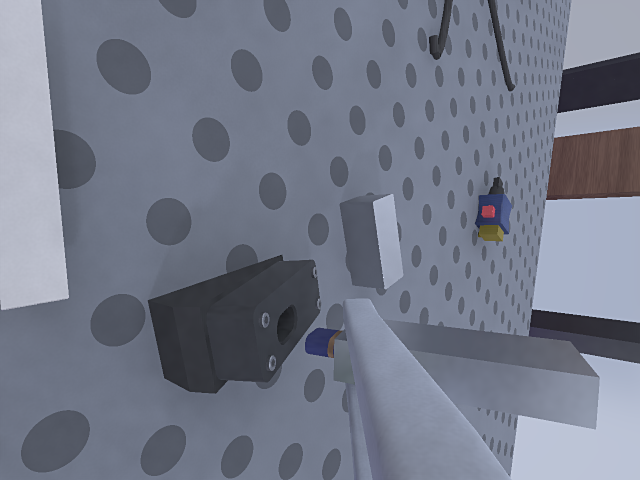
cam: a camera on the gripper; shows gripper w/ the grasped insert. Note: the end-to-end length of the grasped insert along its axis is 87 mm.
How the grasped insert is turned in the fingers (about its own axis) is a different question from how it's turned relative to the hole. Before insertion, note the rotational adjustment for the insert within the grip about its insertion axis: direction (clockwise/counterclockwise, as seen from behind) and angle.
Counterclockwise, 8.2°

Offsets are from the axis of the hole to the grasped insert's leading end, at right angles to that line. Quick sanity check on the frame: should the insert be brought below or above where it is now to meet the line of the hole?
Above

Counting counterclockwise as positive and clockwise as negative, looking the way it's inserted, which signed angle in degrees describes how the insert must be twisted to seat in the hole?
8.2°

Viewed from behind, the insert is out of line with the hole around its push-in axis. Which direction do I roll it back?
Counterclockwise

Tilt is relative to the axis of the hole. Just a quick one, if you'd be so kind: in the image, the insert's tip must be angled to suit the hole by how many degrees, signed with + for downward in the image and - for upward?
+6.6°

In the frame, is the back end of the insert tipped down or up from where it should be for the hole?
down

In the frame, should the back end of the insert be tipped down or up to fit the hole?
up

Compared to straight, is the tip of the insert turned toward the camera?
No

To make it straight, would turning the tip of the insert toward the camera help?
Yes

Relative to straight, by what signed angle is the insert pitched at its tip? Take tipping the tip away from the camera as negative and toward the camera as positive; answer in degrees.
-1.8°

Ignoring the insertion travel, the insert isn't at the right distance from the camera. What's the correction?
Bring it closer to the camera.

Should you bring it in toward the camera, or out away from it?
In toward the camera

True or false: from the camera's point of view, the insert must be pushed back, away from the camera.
False
